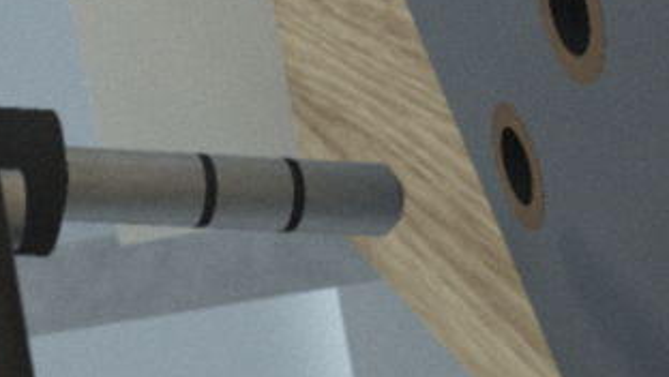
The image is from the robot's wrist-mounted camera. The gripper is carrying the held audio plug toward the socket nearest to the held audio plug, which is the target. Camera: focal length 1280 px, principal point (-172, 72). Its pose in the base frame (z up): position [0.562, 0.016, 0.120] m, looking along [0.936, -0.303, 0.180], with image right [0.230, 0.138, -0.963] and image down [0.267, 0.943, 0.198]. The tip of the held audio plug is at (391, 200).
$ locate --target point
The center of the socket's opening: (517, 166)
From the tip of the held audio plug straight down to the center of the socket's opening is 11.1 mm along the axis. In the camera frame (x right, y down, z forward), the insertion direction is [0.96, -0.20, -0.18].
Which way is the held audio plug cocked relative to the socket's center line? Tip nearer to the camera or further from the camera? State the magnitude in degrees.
further, 16 degrees
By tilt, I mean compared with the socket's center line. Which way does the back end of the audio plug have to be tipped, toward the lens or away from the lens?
Away from the lens
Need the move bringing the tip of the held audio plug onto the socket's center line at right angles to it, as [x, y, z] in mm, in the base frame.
[2.0, -1.3, 0.0]
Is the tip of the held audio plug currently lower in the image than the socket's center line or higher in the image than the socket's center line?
lower
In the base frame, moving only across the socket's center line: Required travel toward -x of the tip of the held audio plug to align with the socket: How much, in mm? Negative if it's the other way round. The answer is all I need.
-2.0
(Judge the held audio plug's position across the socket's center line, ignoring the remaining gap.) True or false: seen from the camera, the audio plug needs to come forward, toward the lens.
False
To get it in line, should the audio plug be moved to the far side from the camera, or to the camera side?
To the far side from the camera, 2.2 mm.
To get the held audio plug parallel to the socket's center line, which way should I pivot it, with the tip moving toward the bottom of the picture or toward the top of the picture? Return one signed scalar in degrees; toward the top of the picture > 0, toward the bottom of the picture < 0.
12
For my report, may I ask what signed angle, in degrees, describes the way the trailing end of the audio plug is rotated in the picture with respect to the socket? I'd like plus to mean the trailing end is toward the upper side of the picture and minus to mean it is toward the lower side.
+12°
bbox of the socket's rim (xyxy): [500, 126, 533, 205]
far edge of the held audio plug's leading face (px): (378, 200)
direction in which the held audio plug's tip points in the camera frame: [1.00, 0.06, 0.06]
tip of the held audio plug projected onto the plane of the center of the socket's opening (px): (528, 176)
